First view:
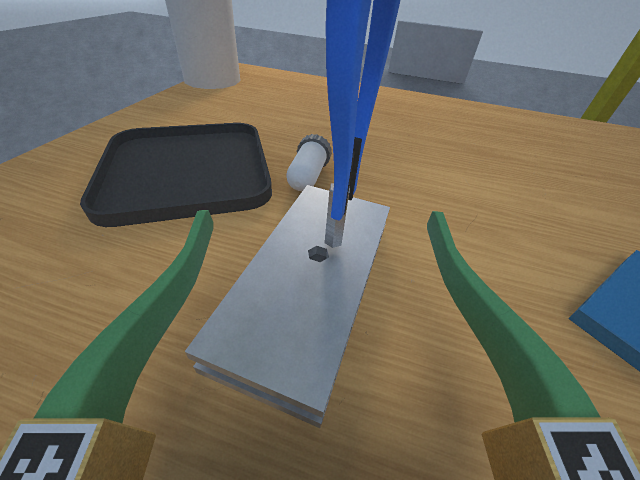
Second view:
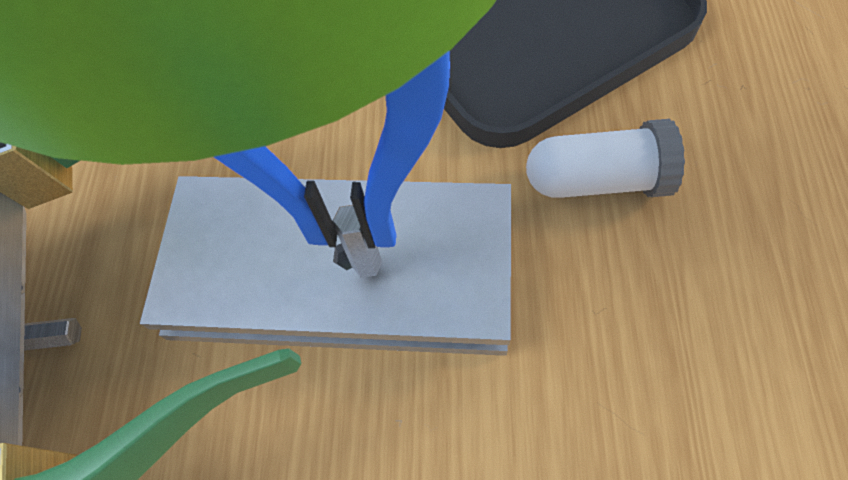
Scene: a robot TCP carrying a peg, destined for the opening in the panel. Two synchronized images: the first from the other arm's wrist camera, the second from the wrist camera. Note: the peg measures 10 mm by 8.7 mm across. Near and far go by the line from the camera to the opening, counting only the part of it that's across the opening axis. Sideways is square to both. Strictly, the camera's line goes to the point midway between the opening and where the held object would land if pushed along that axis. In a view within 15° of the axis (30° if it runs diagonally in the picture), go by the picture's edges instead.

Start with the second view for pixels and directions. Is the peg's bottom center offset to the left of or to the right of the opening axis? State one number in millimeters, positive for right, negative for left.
4.4
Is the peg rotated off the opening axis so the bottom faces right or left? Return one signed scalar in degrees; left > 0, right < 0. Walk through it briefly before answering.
Bottom at (367, 264)
30 mm back along its center line: (351, 224)
If it were straight, that would be at (351, 224)
The difference has a component of 0.0 px left
At about 3.6 px/mm, that's 0.0 / 3.6 = 0.0 mm
Its tail end leans asin(0.0 / 30) = 0° that way
Final answer: 0
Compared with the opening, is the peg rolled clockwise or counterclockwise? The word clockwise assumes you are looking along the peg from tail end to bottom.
clockwise
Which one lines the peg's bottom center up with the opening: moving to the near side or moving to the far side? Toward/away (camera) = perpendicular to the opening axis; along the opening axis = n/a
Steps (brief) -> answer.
The second view: bottom at (367, 264), opening at (348, 254)
The first view: bottom at (333, 241), opening at (318, 253)
Let g be the gap along the axis, d the offset away from the second view's camera, and s the offset to the right in the second view
s ≈ 4.4 mm
In the second view it looks -5.5 mm out along the axis: 0.43 g + 0.9 d - 0.02 s = -5.5
In the first view it looks 6.8 mm out along the axis: 0.67 g - 0.11 d + 0.73 s = 6.8
Solving: g = 4.1 mm, d = -7.9 mm
Final answer: far side
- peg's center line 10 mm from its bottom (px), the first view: (335, 227)
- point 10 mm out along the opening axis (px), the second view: (343, 242)
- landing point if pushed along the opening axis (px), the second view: (369, 269)
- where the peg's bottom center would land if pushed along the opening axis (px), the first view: (332, 247)
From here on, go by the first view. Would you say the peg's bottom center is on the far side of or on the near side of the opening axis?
far side
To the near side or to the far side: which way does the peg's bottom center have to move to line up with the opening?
near side
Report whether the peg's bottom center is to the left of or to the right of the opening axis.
right
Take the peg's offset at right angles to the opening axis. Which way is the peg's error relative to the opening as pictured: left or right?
Right
